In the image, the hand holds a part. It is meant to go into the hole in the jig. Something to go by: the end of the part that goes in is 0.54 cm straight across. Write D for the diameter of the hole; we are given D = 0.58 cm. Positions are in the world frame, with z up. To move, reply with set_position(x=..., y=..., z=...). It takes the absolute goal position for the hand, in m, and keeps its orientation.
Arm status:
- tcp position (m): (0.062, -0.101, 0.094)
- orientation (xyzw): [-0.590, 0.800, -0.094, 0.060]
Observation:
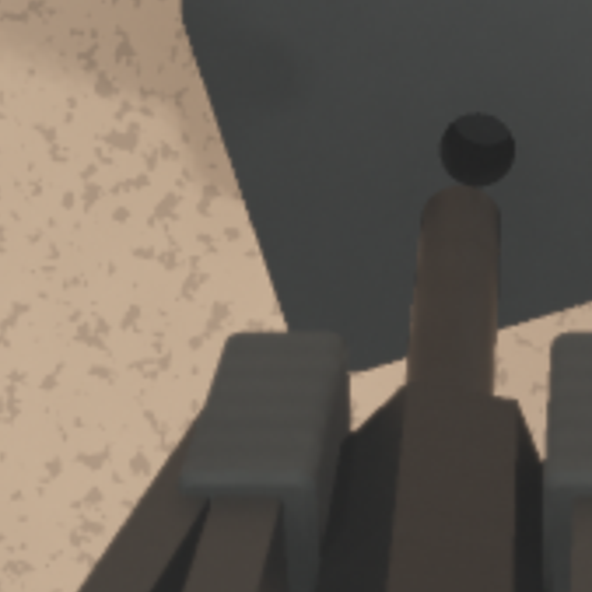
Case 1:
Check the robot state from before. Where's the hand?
(0.062, -0.101, 0.094)
